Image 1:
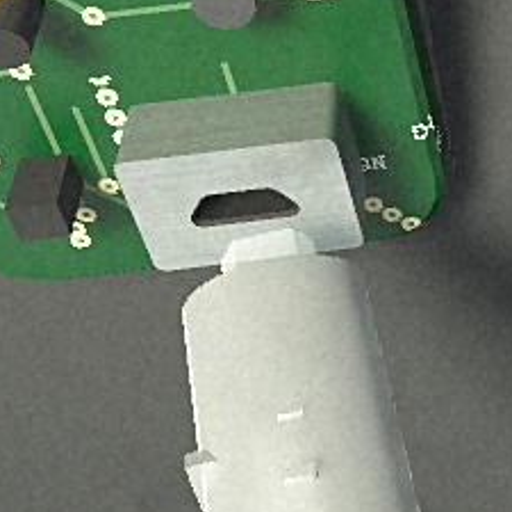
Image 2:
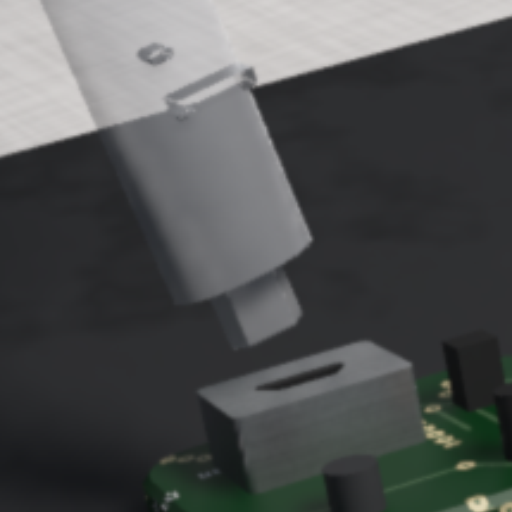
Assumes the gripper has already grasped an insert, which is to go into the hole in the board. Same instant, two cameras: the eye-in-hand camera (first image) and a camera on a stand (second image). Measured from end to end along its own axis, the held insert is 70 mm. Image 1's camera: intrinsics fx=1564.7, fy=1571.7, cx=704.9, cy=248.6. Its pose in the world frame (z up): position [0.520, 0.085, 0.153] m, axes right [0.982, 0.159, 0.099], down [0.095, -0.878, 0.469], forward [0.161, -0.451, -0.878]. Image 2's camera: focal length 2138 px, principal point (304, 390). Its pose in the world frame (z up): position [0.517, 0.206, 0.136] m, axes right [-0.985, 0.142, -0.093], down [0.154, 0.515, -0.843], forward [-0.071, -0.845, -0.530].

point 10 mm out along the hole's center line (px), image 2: (284, 287)
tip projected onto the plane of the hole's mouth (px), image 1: (270, 198)
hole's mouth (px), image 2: (302, 378)
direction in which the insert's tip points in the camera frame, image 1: [-0.31, -0.66, 0.68]
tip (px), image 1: (265, 242)
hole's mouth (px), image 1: (242, 206)
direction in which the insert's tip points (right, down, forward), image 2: [0.37, 0.87, 0.33]
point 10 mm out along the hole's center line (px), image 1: (232, 282)
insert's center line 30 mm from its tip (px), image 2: (155, 67)
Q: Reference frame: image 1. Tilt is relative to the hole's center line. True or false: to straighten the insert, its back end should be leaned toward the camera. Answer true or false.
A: false
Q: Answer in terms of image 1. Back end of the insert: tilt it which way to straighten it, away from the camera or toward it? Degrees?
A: Away from the camera, 3°
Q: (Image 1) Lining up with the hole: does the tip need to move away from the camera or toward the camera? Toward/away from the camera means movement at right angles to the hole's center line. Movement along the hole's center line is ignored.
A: away
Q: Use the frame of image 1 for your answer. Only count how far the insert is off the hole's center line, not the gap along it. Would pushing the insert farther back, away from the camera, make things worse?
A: No
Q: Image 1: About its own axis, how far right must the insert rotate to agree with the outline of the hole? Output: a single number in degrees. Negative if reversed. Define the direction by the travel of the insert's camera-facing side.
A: -2
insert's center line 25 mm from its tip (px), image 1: (301, 448)
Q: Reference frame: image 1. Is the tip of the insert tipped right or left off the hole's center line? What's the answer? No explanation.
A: left
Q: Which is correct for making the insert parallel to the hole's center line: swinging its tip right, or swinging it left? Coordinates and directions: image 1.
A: right
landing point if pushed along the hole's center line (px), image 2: (281, 386)
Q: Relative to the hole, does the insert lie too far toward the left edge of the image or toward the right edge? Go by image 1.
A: It lies too far toward the right edge.
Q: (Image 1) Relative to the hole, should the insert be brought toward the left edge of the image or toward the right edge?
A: It should be brought toward the left edge.
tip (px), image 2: (270, 333)
